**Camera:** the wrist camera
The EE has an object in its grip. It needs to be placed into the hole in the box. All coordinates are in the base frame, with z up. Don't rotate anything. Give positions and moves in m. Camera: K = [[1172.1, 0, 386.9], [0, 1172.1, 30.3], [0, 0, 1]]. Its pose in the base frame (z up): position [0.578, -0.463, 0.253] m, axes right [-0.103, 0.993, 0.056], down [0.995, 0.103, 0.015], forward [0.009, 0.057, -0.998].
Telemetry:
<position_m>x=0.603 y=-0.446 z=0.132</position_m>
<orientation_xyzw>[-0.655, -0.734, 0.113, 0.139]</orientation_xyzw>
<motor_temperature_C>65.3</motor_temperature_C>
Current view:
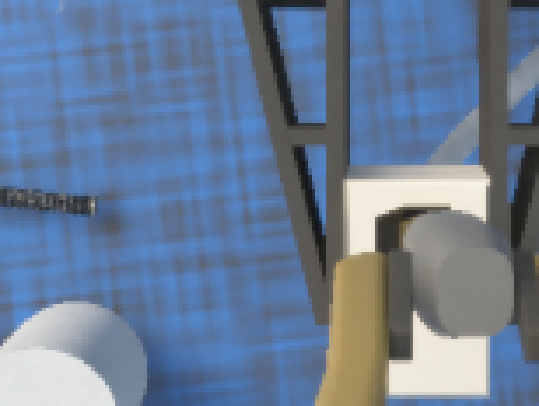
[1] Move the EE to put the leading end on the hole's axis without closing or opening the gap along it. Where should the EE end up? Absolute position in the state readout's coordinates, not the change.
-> x=0.604 y=-0.448 z=0.132
